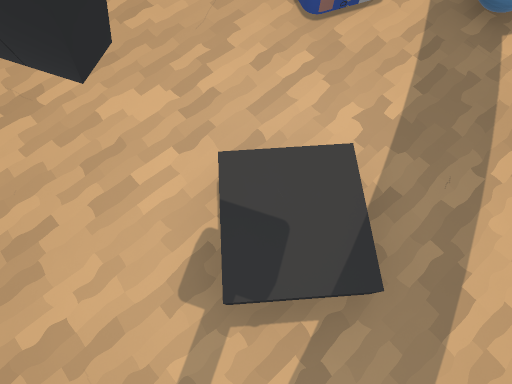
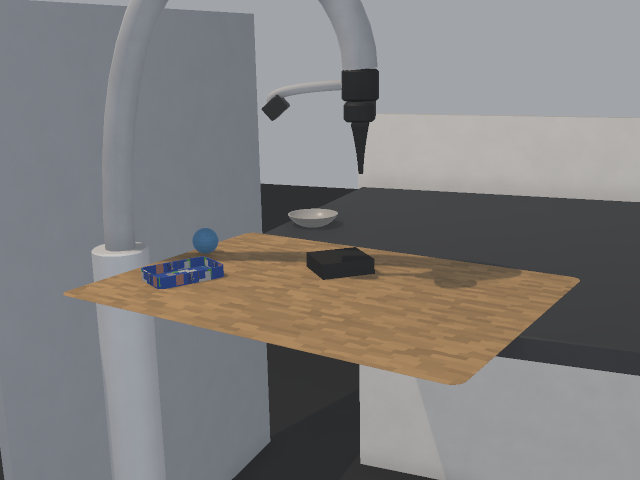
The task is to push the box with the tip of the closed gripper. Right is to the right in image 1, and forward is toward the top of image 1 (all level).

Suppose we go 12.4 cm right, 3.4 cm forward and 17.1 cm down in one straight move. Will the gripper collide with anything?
Yes
